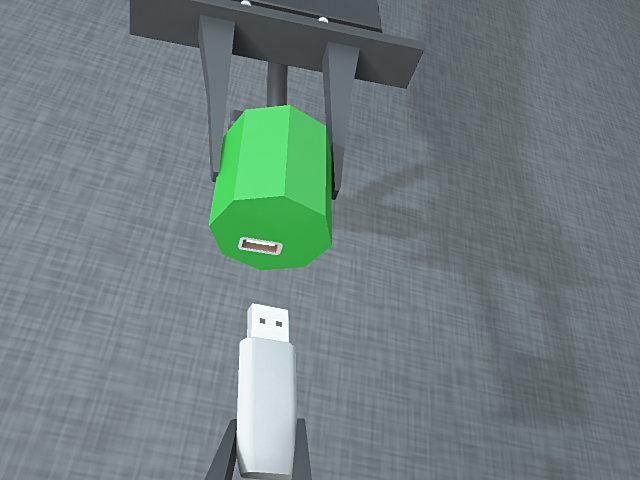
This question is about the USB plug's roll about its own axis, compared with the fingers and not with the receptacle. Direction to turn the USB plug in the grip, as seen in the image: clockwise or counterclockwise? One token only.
counterclockwise
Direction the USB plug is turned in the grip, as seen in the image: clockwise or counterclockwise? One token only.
clockwise
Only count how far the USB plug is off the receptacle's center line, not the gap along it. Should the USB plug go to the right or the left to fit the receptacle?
It should go to the left.
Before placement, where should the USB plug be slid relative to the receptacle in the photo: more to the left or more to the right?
It should be slid more to the left.
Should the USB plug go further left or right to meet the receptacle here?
left
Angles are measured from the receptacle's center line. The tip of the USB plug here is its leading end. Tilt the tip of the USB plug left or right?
Right
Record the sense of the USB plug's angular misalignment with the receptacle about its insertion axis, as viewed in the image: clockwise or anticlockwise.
clockwise
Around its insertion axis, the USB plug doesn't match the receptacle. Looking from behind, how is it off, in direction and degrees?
Clockwise by 11.0°
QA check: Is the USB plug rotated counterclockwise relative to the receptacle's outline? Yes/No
No
